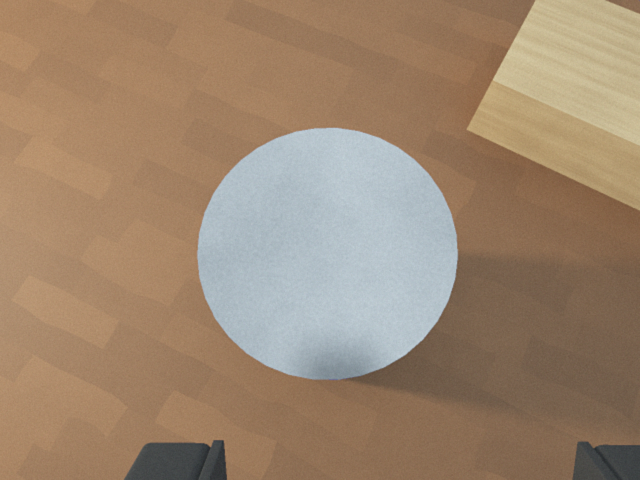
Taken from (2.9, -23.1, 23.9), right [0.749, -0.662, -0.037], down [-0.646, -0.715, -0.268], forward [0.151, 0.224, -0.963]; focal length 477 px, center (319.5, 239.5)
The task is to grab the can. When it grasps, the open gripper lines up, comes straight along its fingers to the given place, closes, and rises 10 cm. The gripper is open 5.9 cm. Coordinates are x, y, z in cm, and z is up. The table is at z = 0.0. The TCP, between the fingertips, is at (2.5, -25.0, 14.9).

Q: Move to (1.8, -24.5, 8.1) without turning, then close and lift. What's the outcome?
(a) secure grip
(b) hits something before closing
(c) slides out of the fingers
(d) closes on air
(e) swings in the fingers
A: d
